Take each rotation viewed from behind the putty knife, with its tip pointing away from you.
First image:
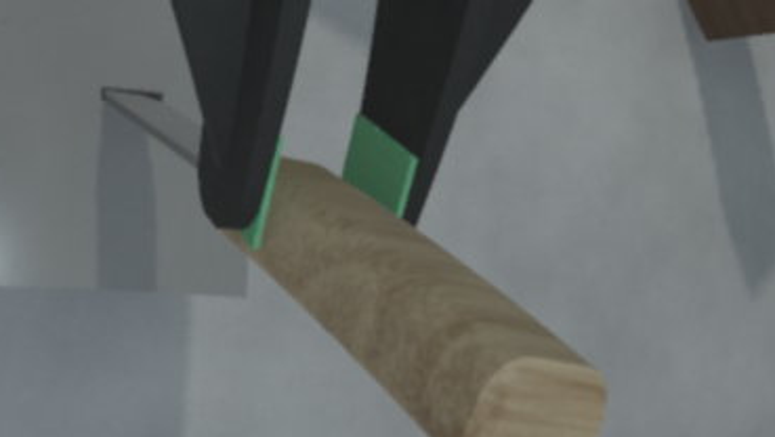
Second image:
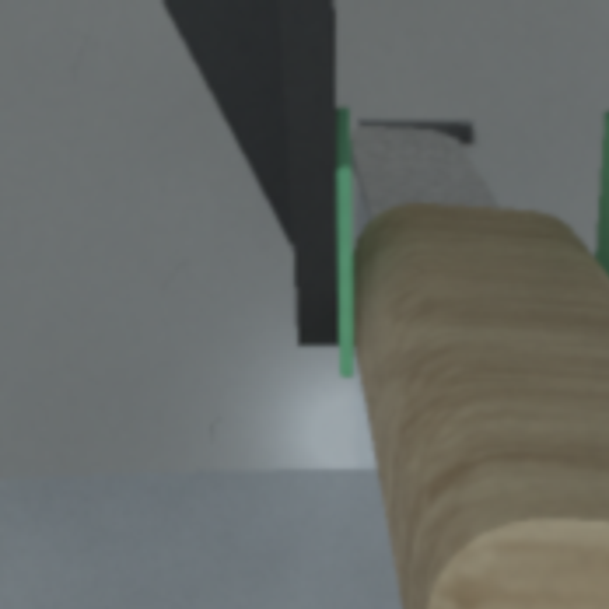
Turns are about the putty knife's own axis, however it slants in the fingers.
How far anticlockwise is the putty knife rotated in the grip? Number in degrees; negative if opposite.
-4
